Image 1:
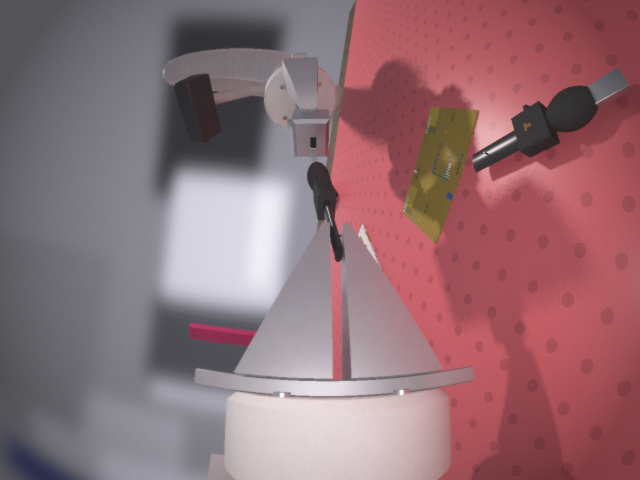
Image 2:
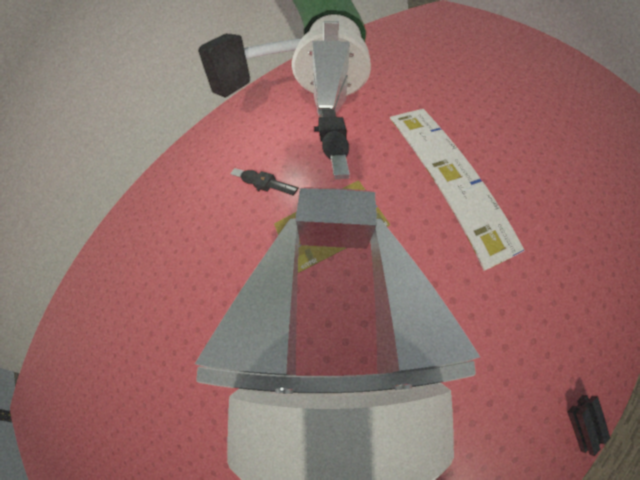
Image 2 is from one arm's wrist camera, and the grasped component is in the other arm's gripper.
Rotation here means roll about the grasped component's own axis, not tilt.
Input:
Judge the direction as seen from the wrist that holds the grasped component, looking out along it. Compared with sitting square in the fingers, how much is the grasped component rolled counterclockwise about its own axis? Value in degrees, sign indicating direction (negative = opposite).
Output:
1

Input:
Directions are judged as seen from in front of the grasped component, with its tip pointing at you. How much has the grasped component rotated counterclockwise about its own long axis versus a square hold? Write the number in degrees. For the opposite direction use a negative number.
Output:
-1

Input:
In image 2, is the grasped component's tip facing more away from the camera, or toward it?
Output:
toward

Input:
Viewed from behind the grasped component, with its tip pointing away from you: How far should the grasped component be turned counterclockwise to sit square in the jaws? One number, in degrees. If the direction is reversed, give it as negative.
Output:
-1
